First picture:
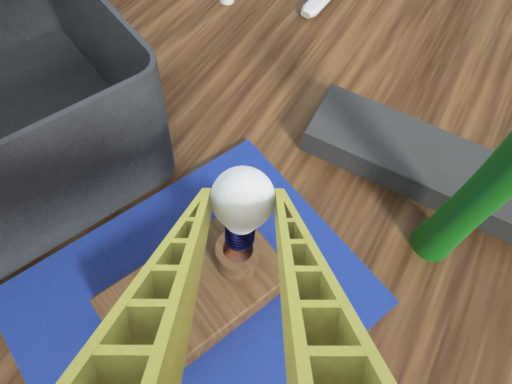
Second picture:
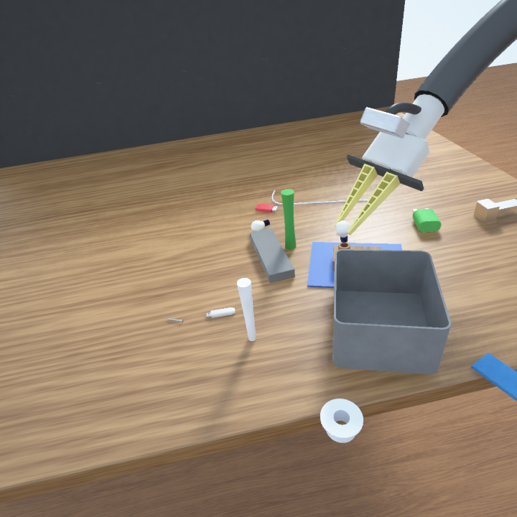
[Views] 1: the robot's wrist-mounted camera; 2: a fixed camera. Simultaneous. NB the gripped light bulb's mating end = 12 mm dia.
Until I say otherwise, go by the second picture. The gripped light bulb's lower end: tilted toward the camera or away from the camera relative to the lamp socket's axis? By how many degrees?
8° away
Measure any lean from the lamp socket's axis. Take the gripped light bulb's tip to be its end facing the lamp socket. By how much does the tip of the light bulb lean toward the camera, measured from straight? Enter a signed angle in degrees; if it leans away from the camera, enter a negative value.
-8°
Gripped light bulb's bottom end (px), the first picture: (239, 239)
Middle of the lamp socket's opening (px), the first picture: (238, 248)
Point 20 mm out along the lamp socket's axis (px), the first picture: (239, 227)
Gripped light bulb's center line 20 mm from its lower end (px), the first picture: (242, 208)
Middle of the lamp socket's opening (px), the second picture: (344, 245)
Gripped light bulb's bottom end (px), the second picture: (344, 240)
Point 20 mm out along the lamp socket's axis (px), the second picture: (344, 234)
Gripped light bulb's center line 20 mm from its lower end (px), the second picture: (343, 231)
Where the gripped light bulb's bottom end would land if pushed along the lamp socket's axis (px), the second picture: (344, 245)
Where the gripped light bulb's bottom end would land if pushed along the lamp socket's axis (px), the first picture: (238, 248)
